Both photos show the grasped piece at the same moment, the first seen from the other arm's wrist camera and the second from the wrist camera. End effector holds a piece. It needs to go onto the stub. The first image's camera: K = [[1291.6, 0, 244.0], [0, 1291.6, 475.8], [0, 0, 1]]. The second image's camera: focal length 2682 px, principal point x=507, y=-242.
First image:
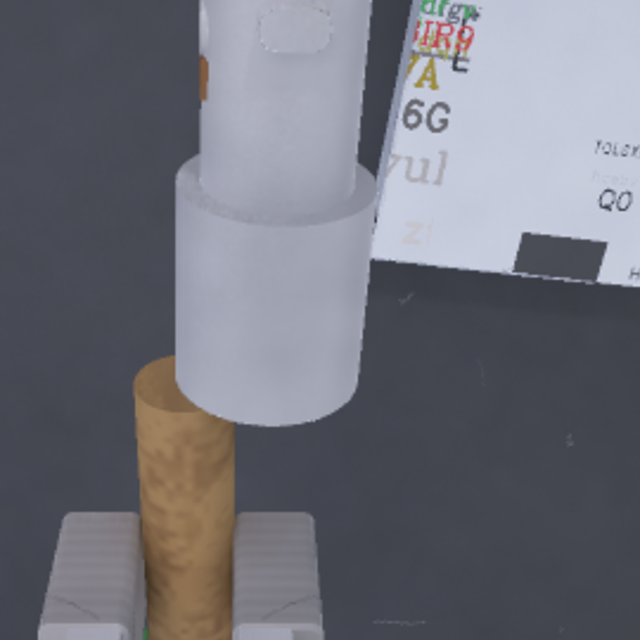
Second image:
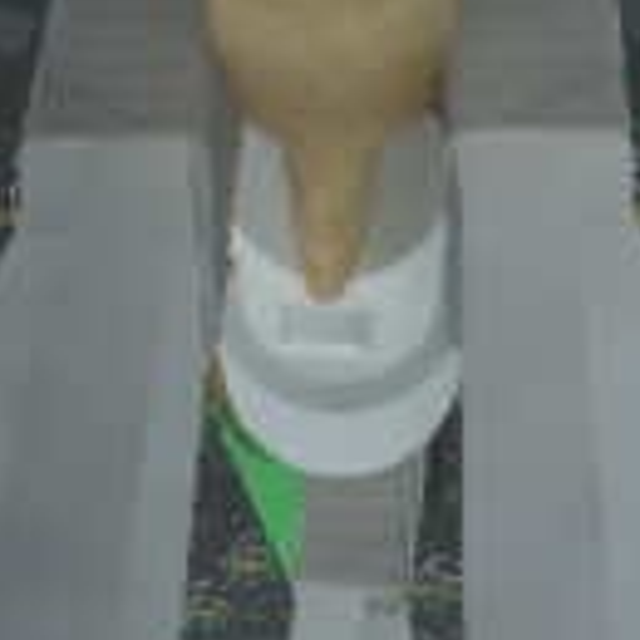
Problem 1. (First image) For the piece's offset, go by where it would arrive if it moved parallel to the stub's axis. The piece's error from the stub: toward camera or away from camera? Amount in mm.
Toward camera, 5.4 mm.
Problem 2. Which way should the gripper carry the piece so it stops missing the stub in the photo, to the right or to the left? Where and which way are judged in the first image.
It should carry it to the left.
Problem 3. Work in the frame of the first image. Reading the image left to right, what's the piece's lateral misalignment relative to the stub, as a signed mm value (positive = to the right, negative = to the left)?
+8.2 mm
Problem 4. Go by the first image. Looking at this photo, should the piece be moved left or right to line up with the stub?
It should be moved left.
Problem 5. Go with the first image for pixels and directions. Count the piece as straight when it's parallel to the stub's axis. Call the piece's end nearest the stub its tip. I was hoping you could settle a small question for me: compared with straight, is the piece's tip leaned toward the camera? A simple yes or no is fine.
Yes
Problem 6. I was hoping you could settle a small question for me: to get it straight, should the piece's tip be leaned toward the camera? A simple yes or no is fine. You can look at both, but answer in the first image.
No
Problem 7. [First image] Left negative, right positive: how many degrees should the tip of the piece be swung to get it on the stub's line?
2°
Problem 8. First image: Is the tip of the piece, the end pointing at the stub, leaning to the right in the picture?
No
